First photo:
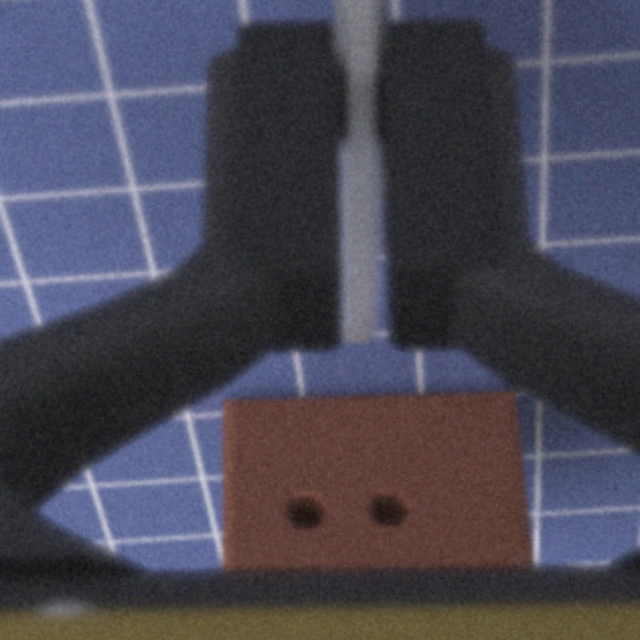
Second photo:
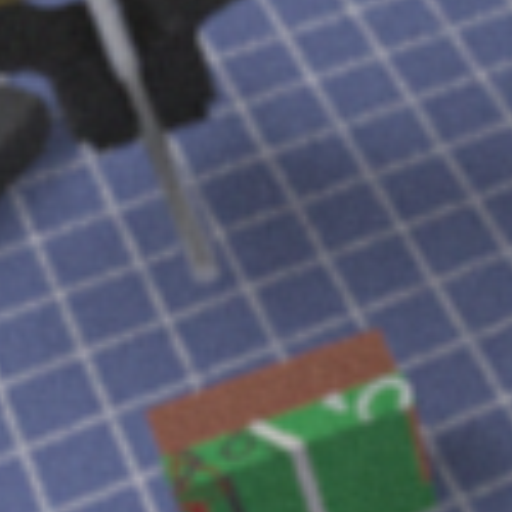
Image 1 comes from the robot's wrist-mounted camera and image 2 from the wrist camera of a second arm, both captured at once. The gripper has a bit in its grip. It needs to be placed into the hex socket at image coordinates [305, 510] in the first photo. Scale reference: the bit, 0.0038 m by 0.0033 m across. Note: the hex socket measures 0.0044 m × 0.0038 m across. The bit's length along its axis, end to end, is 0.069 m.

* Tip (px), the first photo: (357, 328)
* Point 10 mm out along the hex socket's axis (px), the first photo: (303, 457)
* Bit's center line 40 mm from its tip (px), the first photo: (361, 61)
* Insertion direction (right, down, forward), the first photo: [0.01, 0.66, 0.75]
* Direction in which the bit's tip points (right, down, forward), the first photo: [0.01, 0.56, 0.83]
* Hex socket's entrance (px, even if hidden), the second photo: (224, 426)
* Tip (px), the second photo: (208, 276)
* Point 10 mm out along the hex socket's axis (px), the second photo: (204, 373)
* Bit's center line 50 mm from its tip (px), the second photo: (114, 35)
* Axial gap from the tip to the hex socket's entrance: 0.0286 m
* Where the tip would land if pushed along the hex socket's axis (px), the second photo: (265, 421)
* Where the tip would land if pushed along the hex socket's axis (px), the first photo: (356, 492)
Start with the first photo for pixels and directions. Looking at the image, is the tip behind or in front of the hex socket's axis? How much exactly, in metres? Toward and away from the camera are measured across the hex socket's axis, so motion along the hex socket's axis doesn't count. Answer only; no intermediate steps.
Behind, 0.0021 m
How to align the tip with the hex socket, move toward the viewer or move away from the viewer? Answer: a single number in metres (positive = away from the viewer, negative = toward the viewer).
-0.0021
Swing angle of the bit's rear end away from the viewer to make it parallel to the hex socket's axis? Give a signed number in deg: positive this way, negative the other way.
+7
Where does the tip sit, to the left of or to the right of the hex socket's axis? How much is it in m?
Right, 0.0053 m
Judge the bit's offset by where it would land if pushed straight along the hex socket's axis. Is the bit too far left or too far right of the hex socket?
right
